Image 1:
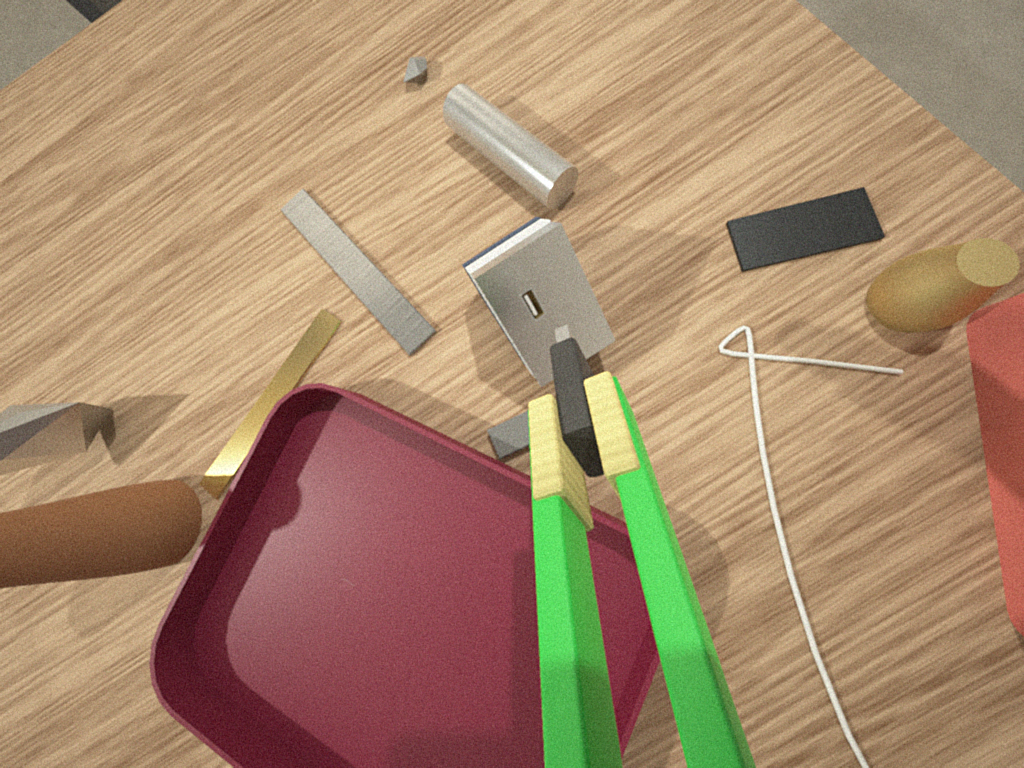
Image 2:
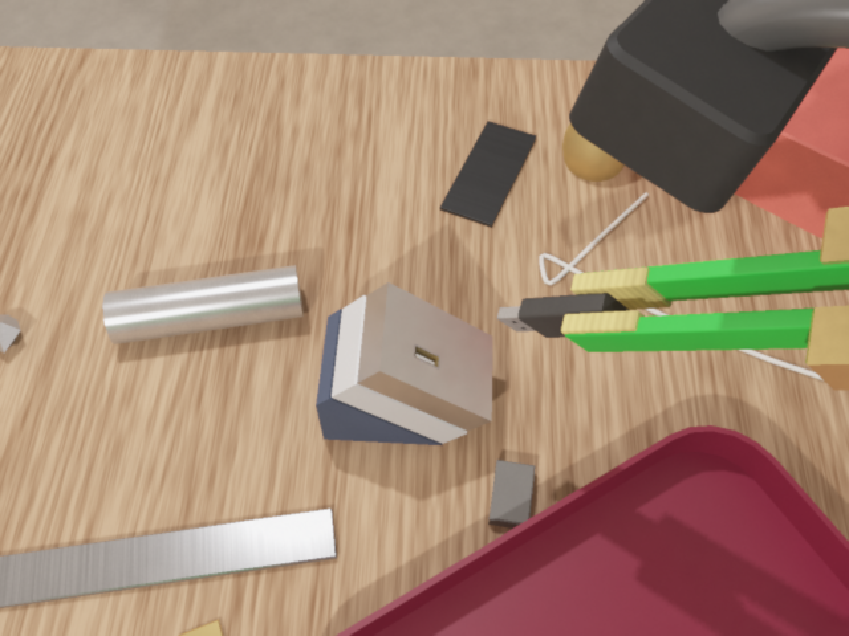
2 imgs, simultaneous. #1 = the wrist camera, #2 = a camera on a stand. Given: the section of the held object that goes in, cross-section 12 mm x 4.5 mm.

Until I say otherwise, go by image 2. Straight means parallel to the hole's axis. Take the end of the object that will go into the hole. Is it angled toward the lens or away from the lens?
Away from the lens
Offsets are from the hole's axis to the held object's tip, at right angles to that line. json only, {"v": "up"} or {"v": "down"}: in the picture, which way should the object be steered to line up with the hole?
{"v": "up"}
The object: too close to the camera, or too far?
Too far
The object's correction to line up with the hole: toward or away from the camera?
Toward
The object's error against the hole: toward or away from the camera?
Away
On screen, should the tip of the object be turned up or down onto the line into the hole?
down
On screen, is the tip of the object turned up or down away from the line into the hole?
up
